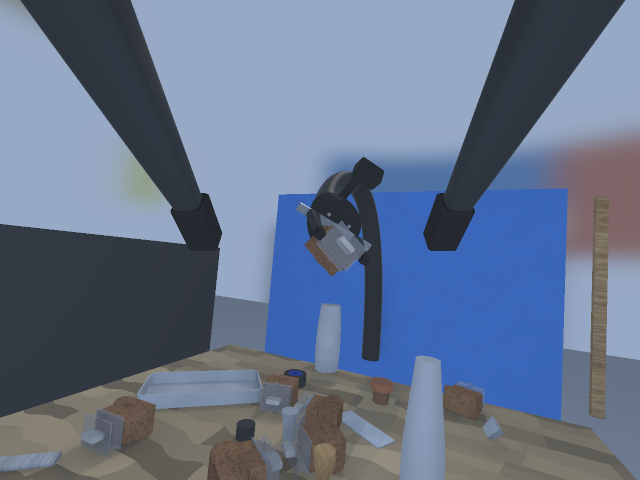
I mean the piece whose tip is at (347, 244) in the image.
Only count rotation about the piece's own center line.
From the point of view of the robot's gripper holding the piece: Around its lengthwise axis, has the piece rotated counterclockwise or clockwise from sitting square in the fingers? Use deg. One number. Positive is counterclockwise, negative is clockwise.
+21
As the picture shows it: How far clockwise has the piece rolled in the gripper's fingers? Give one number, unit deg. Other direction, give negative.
+21
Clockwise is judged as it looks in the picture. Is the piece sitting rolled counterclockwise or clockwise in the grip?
clockwise
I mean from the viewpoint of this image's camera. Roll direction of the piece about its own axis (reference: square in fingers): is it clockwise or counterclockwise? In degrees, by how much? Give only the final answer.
clockwise, 21°
